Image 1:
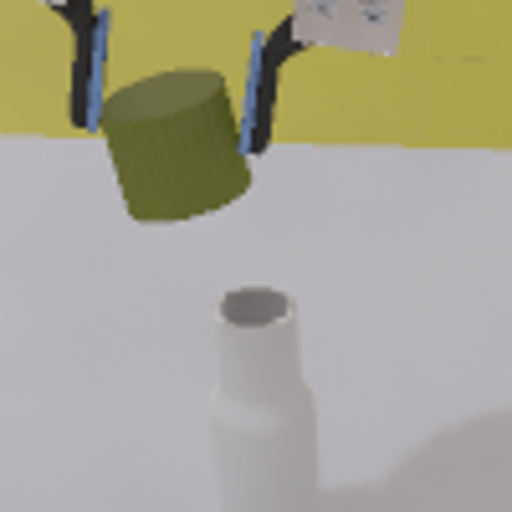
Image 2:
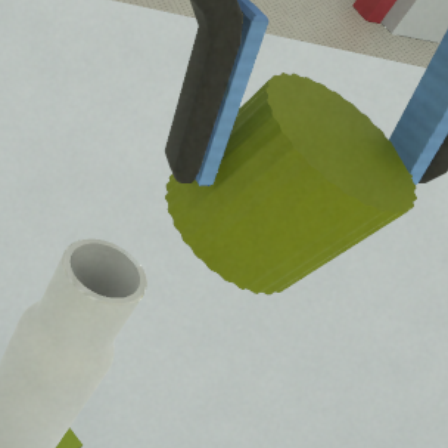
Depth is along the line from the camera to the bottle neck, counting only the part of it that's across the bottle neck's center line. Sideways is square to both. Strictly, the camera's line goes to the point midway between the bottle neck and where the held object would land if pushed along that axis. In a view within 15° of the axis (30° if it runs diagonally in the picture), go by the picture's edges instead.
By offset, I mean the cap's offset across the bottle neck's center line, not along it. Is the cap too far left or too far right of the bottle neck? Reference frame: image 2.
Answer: right

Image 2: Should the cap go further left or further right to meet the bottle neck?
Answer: left

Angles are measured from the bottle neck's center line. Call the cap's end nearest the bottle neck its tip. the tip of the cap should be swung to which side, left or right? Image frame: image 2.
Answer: right

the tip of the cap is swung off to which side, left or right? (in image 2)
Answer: left

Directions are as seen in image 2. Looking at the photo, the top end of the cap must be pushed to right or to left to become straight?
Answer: left
